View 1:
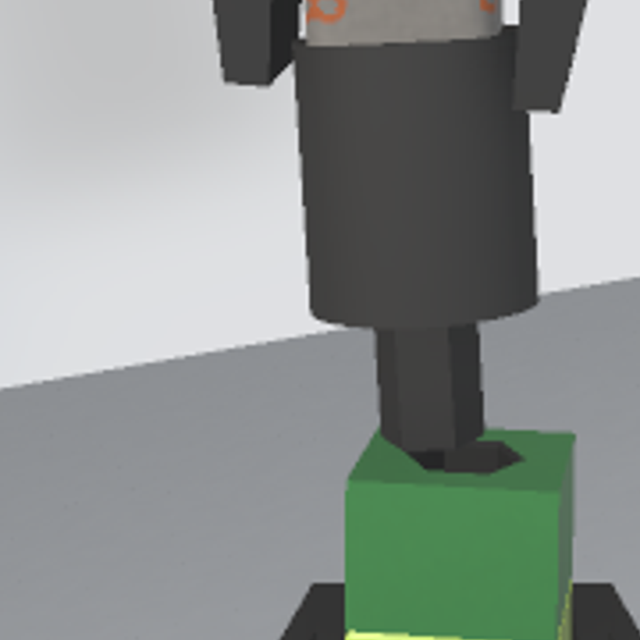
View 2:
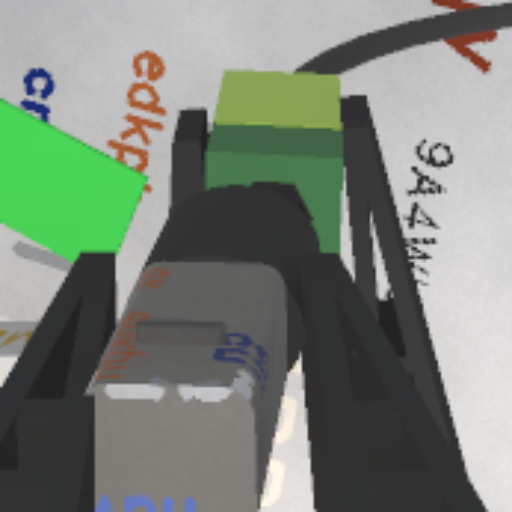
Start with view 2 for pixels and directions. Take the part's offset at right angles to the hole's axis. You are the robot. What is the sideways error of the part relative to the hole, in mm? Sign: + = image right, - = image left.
-2 mm

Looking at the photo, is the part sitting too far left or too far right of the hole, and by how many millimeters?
Too far left, 2 mm

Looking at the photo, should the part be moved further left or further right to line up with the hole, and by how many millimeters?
Further right, 2 mm

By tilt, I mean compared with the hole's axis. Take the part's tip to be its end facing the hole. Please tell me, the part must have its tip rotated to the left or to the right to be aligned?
To the left.

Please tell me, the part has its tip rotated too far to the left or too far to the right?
Too far to the right.

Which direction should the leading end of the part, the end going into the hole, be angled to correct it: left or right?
left
